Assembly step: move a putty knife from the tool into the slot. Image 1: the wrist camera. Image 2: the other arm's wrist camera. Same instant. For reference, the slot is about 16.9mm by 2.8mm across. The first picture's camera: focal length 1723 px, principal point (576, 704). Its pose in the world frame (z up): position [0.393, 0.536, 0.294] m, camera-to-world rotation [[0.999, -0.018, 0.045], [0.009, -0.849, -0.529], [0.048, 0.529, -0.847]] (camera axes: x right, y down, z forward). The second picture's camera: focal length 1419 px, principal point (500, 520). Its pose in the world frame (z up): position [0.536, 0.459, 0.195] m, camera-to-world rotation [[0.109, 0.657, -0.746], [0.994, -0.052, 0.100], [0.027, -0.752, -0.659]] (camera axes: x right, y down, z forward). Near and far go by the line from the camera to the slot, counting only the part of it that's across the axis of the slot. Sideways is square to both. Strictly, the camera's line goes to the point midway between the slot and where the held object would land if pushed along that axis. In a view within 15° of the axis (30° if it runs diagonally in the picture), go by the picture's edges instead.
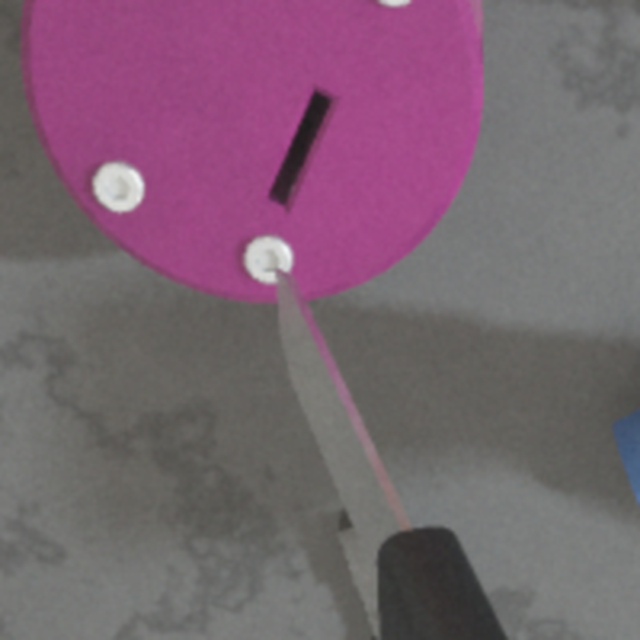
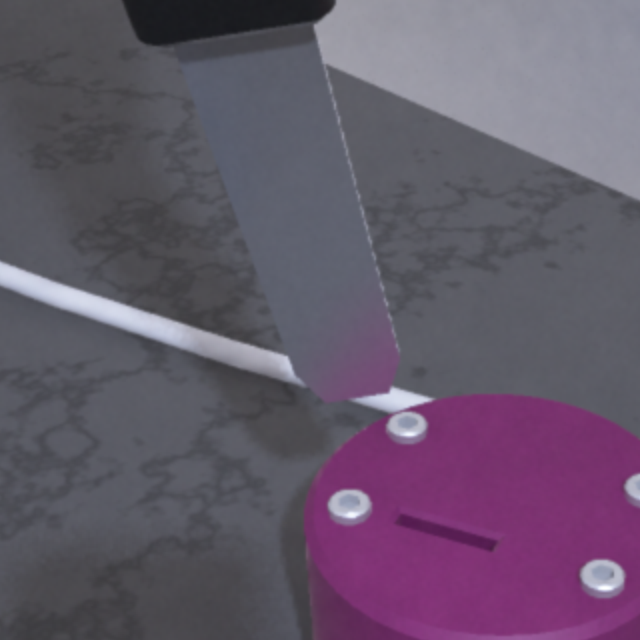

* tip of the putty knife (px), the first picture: (279, 301)
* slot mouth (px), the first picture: (298, 151)
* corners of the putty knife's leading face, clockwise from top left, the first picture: (275, 268), (279, 268), (284, 333), (280, 333)
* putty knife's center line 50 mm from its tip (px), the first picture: (372, 509)
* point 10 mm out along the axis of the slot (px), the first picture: (292, 170)
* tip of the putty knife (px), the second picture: (357, 396)
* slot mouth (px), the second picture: (445, 528)
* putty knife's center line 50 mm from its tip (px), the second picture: (278, 144)
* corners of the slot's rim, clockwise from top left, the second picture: (400, 509), (498, 536), (491, 547), (393, 519)
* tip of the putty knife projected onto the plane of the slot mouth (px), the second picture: (363, 527)
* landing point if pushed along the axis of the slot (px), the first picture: (297, 242)
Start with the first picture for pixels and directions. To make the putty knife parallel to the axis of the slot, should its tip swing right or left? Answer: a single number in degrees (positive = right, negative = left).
19
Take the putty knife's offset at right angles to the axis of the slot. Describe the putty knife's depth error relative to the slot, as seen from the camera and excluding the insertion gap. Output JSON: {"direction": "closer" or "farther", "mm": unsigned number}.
{"direction": "farther", "mm": 12.5}
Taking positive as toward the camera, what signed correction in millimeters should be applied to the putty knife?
+12.5 mm
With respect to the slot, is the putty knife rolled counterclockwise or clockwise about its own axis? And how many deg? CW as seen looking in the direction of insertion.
counterclockwise, 27°
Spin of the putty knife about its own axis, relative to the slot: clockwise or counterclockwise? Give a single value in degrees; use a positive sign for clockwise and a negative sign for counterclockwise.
-27
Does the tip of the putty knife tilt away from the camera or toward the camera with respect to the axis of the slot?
toward
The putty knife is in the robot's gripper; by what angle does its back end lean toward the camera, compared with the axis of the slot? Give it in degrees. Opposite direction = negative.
-3
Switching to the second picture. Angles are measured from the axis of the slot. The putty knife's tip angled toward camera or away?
away
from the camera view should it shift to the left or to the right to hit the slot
to the right
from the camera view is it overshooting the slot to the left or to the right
to the left
